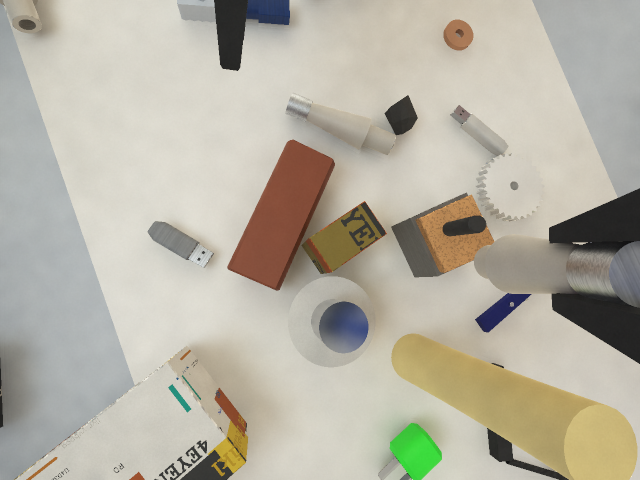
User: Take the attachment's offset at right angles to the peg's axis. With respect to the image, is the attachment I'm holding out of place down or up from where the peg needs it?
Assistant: down
